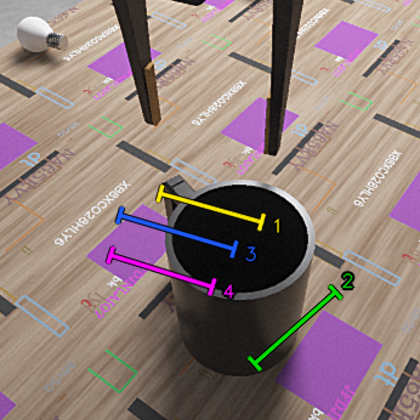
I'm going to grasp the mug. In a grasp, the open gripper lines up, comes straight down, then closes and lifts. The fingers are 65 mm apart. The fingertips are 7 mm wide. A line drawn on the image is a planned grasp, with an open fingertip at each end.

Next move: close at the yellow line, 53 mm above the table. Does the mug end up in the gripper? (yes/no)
no
